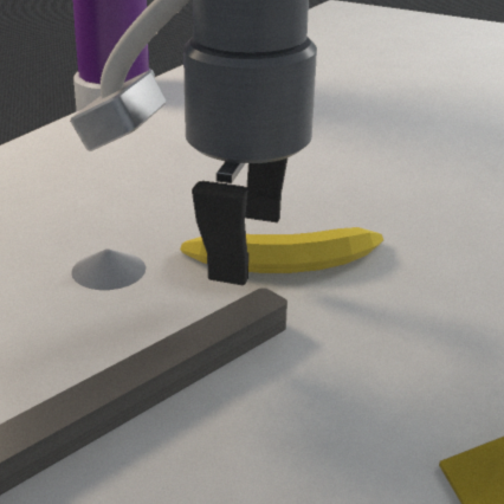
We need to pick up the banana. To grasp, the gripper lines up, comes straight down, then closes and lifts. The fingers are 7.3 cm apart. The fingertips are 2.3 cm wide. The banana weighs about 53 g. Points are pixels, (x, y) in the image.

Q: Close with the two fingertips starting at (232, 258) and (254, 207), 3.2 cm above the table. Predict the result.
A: The fingers miss it, and close on air.
